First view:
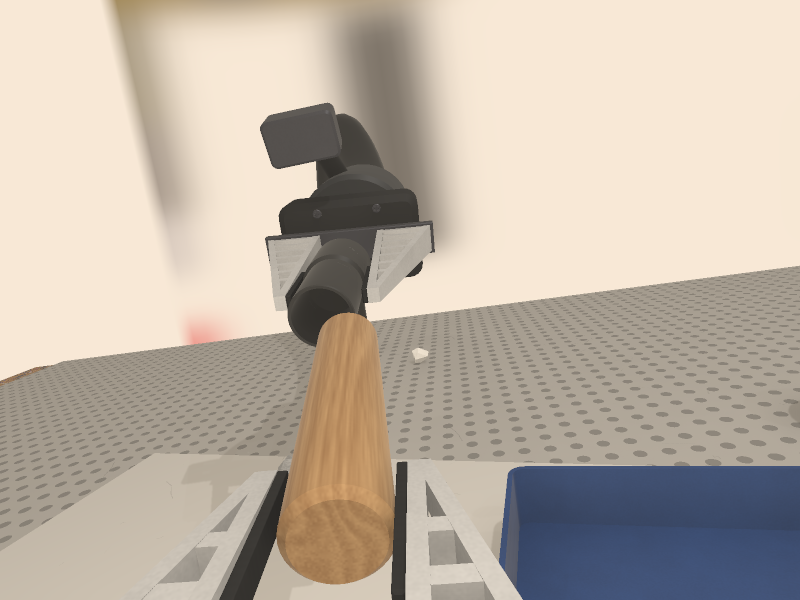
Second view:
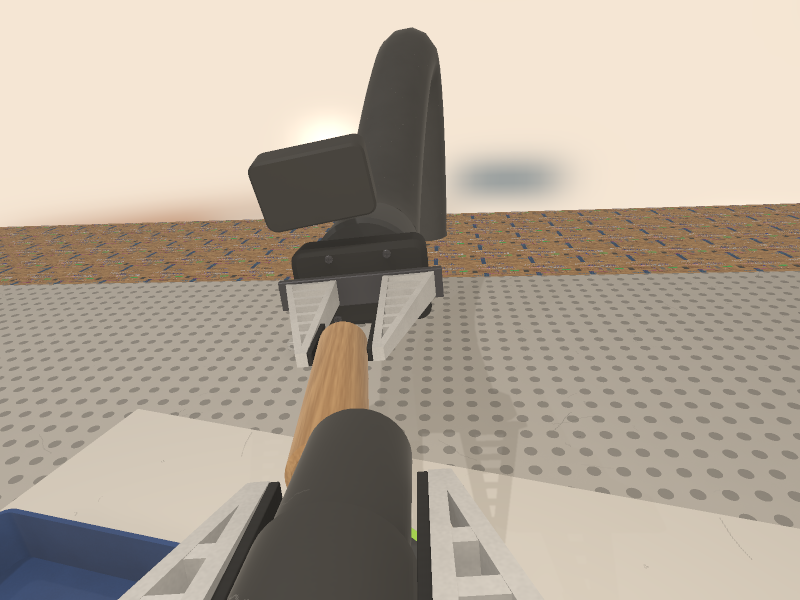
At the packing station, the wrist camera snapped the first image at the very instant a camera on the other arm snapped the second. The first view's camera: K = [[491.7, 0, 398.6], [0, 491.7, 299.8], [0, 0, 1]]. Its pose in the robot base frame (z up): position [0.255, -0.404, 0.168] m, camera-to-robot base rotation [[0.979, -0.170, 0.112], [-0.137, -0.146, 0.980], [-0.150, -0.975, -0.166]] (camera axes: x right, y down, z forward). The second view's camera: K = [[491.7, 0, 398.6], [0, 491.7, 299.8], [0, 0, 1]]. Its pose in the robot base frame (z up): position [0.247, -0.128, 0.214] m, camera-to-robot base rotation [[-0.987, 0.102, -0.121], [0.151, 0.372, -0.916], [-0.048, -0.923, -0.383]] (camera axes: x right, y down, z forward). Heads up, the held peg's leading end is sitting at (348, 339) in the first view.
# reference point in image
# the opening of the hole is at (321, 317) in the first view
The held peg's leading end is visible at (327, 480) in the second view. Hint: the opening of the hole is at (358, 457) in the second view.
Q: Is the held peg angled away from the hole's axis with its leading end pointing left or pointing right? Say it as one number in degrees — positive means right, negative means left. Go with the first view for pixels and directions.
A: -4
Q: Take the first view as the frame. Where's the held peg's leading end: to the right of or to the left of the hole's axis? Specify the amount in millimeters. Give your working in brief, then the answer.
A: Leading end at (348, 339), hole at (321, 317)
Gap along the axis ≈ 3.9 mm
Pushed straight in, it lands at (349, 334)
Its miss has a component of 32.0 px right
Scale that way ≈ 2.7 px/mm
Offset = 32.0 / 2.7 = 11.9 mm
So: right, 11.9 mm
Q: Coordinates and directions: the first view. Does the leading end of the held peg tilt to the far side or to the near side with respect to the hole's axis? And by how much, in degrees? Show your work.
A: If it were straight, the held peg would be seen about 25° from end-on
It's seen about 21° from end-on
Its back end leans 25 - 21 = 4° to the near side, so its leading end points to the far side
So: far side, 4 degrees
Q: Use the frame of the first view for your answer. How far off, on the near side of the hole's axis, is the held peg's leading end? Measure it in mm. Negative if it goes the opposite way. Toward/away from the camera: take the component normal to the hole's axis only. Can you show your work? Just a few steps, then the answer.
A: The first view: leading end at (348, 339), hole at (321, 317)
The second view: leading end at (327, 480), hole at (358, 457)
Let g be the gap along the axis, d the offset away from the first view's camera, and s the offset to the right in the first view
s ≈ 11.8 mm
In the first view it looks 3.7 mm out along the axis: 0.41 g + 0.91 d - 0.07 s = 3.7
In the second view it looks -6.9 mm out along the axis: 0.51 g - 0.63 d - 0.58 s = -6.9
Solving: g = 3.9 mm, d = 3.2 mm
So: -3.2
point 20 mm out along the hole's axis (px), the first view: (311, 340)
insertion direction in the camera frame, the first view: [0.01, -0.34, 0.94]
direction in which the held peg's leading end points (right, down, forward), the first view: [-0.08, -0.28, 0.96]
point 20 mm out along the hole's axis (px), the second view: (367, 419)
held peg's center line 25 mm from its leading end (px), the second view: (333, 429)
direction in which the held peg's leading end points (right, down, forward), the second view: [0.07, 0.26, -0.96]
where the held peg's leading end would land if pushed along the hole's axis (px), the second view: (324, 489)
